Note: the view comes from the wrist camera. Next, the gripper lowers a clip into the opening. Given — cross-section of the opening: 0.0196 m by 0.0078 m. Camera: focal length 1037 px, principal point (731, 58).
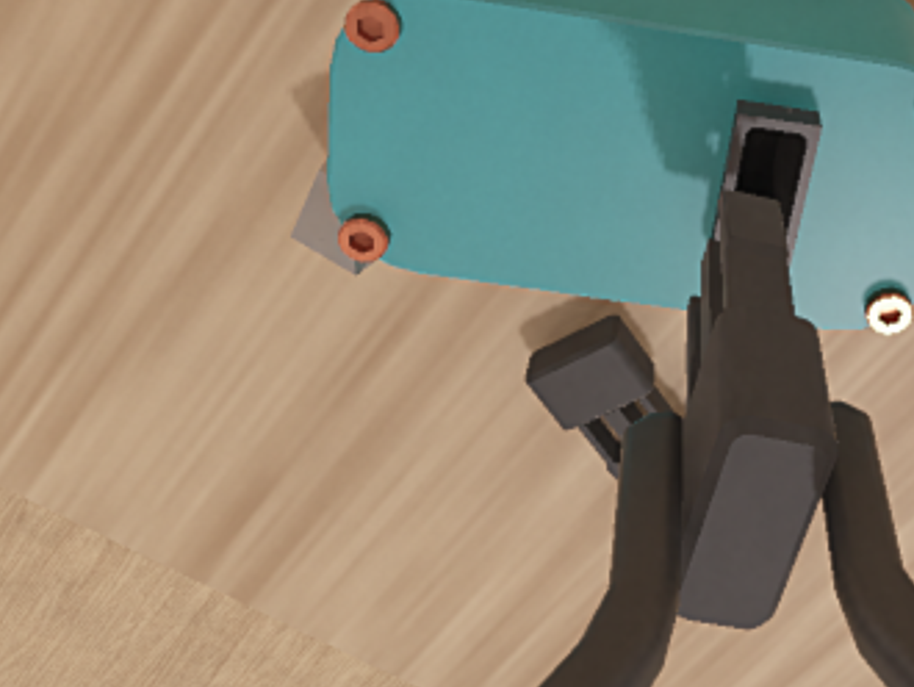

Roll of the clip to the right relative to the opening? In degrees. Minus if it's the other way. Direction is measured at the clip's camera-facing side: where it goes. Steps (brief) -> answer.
Across its tip, its midline runs from (704, 249) to (760, 261)
Matched to the opening, that would run from (703, 251) to (761, 258)
So it's rolled about 5° to the right
=> 5
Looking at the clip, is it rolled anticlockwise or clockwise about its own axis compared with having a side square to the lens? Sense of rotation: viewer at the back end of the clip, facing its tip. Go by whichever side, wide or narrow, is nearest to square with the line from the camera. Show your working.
Across its tip, its midline runs from (704, 249) to (760, 261)
Square to the camera, that would run from (703, 256) to (761, 253)
So it's rolled about 18° clockwise
=> clockwise
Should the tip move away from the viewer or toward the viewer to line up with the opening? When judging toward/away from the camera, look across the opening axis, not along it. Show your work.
Tip at (732, 255), opening at (763, 199)
Gap along the axis ≈ 9.2 mm
Pushed straight in, it lands at (731, 214)
Its miss has a component of 13.8 px away from the viewer
Scale that way ≈ 6.88 px/mm
Offset = 13.8 / 6.88 = 2.0 mm
=> toward
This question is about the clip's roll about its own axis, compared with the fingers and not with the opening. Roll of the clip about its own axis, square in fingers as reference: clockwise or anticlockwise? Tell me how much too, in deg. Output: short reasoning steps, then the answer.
Across its tip, its midline runs from (704, 249) to (760, 261)
Square in the fingers, that would run from (703, 257) to (761, 253)
So it's rolled about 18° clockwise
=> 18 deg clockwise
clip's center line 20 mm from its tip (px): (738, 366)
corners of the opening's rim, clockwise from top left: (746, 125), (809, 134), (779, 268), (720, 260)
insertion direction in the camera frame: [-0.01, -0.39, 0.92]
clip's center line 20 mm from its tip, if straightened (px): (734, 367)
